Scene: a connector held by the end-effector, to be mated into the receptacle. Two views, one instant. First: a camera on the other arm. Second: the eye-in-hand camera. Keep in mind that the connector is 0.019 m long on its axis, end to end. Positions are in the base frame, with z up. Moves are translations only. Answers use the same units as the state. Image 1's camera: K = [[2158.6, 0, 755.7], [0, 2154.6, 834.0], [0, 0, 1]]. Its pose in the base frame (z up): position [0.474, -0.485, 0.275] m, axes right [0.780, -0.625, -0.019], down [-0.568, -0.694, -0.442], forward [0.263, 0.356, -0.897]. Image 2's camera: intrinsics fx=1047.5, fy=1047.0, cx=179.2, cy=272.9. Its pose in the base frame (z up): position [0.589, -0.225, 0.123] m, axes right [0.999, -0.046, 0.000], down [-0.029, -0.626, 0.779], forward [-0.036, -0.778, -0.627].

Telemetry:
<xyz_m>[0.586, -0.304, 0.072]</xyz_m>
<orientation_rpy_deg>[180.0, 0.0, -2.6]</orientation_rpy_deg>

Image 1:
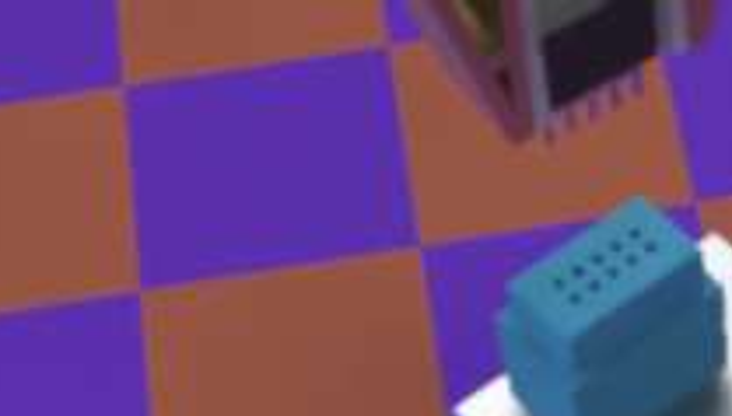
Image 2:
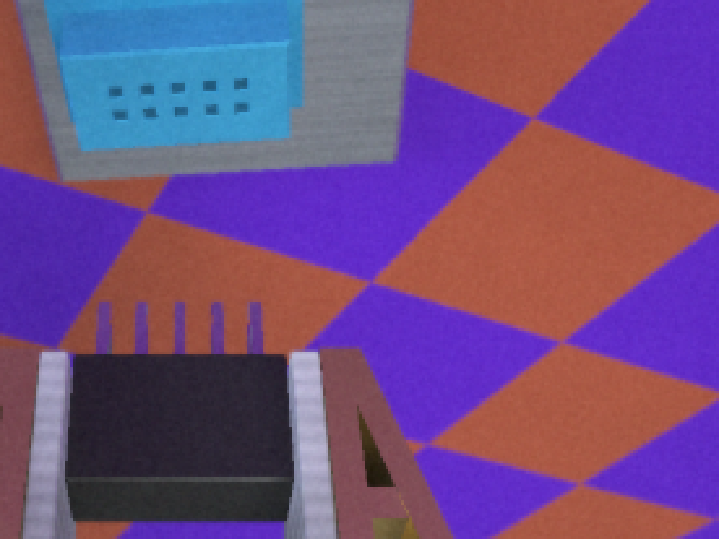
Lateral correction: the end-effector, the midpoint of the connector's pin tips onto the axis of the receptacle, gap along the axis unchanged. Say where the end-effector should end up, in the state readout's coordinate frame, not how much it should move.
[0.586, -0.304, 0.072]

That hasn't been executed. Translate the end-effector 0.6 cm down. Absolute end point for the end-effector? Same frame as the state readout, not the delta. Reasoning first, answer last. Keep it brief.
Now at [0.586, -0.304, 0.072]
Move by [0.000, 0.000, -0.006]
x: 0.586 + 0.000 = 0.586
y: -0.304 + 0.000 = -0.304
z: 0.072 - 0.006 = 0.066
=> [0.586, -0.304, 0.066]

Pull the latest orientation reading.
[180.0, 0.0, -2.6]
